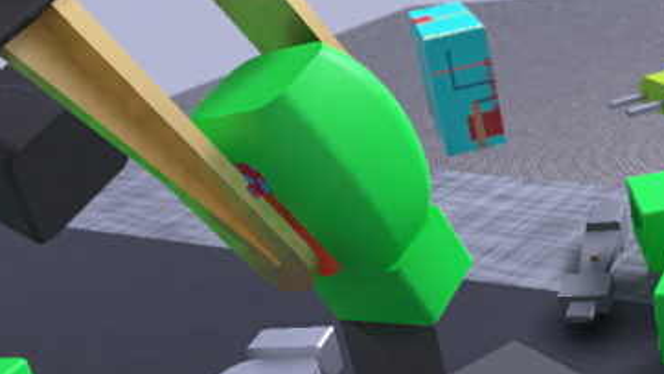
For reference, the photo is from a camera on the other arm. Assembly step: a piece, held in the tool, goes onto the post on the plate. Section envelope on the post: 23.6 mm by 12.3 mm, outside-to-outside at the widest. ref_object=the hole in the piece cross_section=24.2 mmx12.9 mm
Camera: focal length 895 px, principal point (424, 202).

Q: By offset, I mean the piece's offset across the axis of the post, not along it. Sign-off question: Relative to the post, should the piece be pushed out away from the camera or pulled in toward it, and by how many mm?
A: In toward the camera, 2.4 mm
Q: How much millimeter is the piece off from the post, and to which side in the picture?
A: 5.9 mm to the right
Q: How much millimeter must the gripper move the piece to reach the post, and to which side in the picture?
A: 5.9 mm to the left
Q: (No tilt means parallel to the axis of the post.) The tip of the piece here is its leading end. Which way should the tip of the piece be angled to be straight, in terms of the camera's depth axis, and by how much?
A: Toward the camera, 9°
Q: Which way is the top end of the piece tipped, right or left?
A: It's tipped left.
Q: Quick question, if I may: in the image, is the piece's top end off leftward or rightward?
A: It is off 18° leftward.
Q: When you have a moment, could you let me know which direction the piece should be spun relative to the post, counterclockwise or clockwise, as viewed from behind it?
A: Clockwise
